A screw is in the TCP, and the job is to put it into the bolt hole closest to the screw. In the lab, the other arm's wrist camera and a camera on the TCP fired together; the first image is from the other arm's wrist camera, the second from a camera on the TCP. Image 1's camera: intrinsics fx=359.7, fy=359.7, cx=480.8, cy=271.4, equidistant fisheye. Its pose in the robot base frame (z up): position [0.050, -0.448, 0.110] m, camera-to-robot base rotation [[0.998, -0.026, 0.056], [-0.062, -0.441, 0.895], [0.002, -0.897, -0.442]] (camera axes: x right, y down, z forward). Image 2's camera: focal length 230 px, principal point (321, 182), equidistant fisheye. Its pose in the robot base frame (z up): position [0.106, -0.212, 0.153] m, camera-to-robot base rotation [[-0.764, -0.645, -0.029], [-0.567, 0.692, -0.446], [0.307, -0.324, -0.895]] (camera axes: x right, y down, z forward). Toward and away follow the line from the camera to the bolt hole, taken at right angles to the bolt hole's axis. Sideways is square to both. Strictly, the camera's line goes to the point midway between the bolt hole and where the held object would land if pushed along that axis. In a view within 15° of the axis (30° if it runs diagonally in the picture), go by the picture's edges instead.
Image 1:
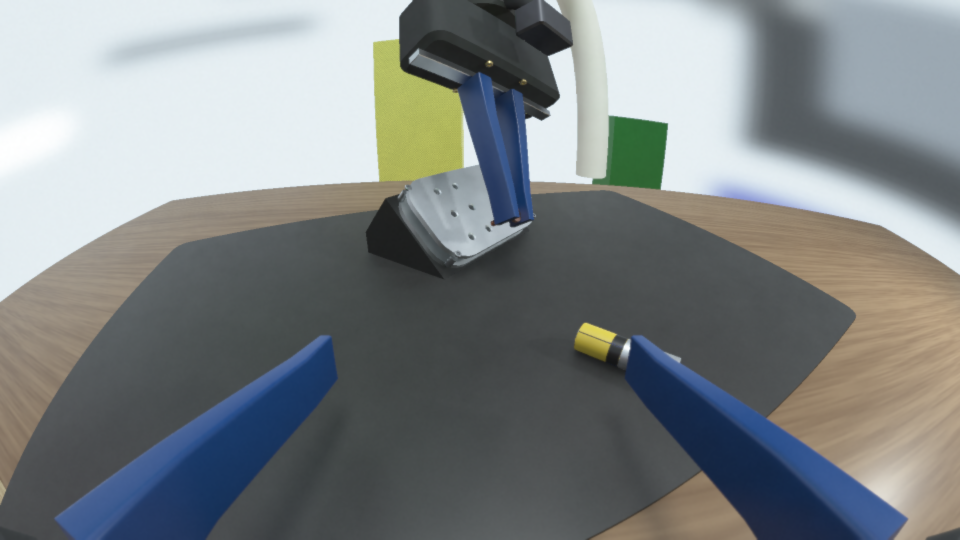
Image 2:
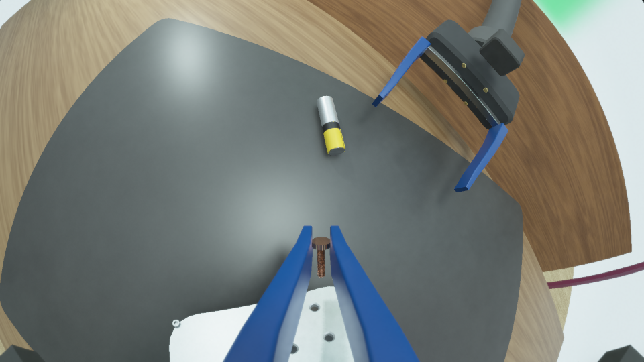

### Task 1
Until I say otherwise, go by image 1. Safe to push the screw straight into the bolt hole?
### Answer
No. Tilt the screw's tail end 16.2° to the left and 7.4° further from the camera, pivoting on its tip. Shift the screw 3.7 mm to the left and 5.4 mm further from the camera. Then push it straight in.
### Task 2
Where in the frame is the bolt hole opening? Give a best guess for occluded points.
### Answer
(472, 236)
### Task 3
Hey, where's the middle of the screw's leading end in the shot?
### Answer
(492, 223)
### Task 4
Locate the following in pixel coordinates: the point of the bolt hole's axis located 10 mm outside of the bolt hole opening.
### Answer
(480, 228)
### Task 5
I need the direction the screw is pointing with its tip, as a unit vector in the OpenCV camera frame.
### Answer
[-0.67, 0.20, 0.71]
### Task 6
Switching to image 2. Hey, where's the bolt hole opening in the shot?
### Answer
(314, 307)
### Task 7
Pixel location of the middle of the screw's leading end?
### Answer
(321, 275)
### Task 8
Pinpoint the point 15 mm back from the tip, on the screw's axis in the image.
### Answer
(321, 250)
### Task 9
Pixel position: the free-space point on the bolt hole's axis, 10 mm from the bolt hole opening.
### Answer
(315, 298)
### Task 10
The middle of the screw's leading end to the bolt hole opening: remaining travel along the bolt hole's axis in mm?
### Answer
24.0 mm
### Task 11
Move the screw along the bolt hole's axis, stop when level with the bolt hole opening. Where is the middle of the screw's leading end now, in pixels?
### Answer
(318, 298)
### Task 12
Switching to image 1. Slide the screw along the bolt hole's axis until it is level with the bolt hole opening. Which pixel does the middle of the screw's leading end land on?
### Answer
(472, 243)
